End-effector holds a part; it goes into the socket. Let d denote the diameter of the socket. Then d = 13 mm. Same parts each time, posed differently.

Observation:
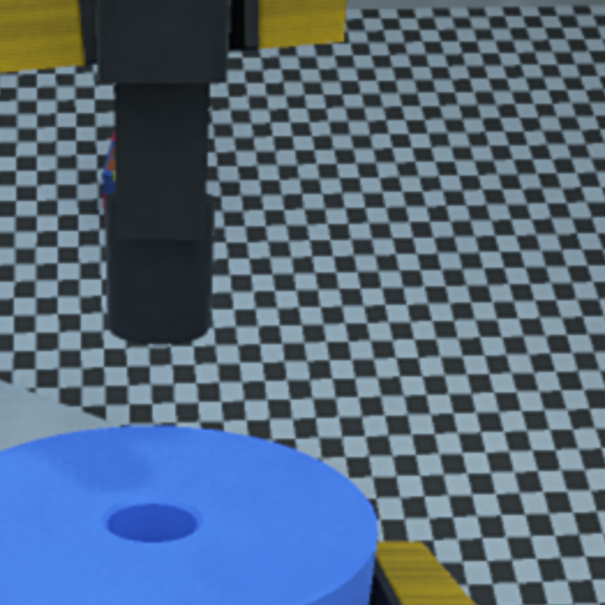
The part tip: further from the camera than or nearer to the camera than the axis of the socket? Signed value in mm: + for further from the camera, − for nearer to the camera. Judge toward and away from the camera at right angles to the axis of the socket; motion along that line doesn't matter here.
-4.1

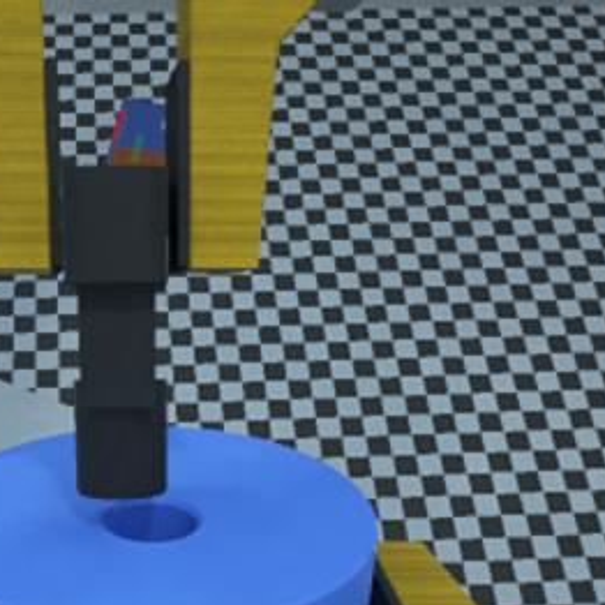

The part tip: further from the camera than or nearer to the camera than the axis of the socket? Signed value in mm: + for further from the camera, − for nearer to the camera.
-0.7

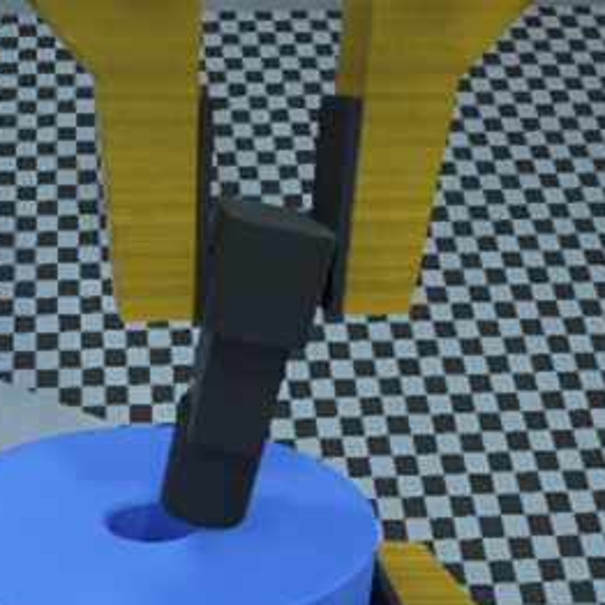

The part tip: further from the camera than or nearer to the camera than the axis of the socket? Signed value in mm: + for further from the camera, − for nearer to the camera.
0.7

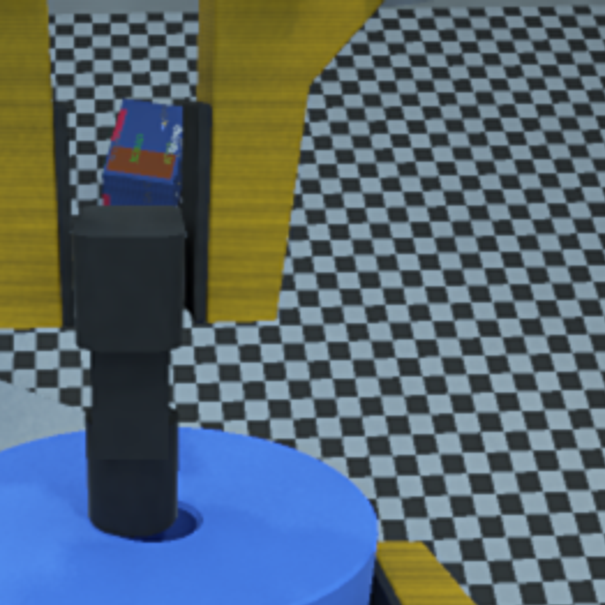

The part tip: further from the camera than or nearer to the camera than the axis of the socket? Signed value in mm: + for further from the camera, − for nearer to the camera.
0.0

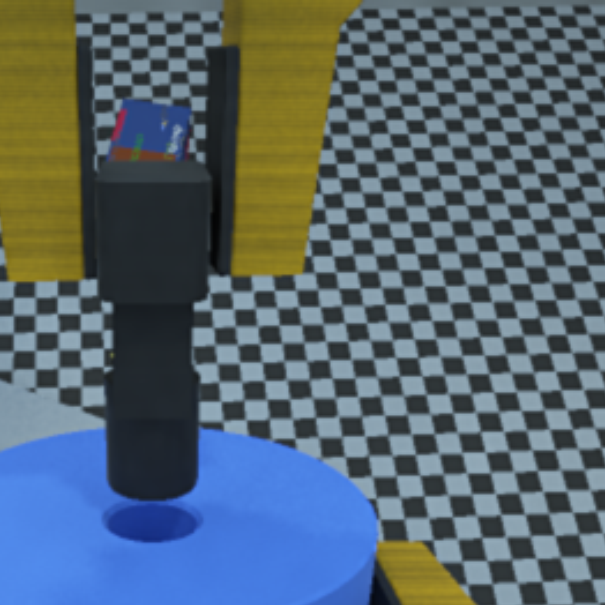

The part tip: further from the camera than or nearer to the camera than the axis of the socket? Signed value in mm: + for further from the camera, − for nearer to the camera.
0.0

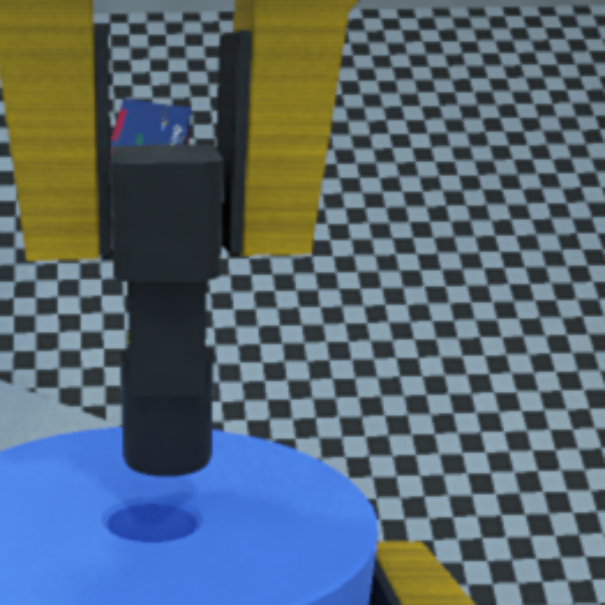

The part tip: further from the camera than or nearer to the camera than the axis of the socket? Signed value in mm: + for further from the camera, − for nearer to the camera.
4.7

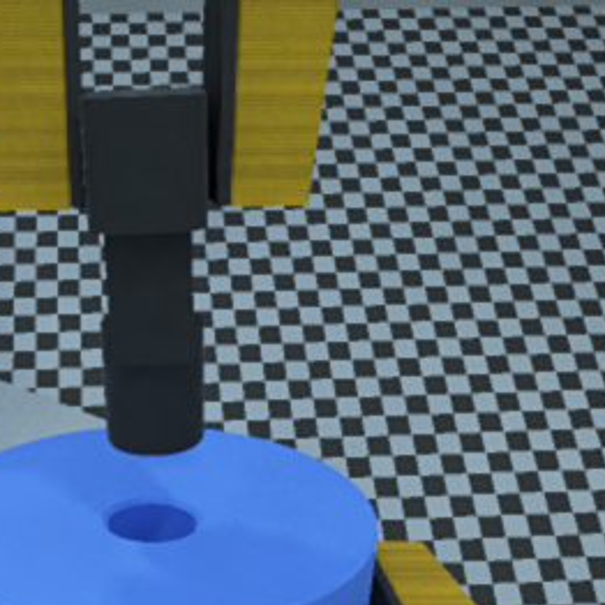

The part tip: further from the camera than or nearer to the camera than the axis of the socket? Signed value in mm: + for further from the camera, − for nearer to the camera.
-4.4

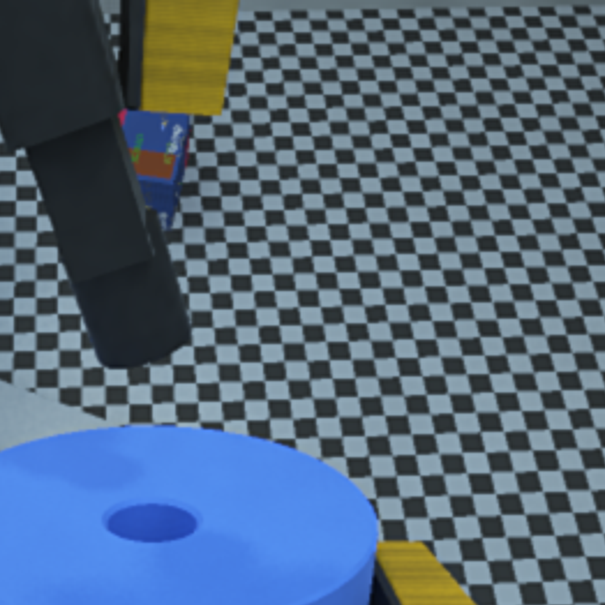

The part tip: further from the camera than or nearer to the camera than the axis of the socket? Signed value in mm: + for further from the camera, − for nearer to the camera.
-1.5
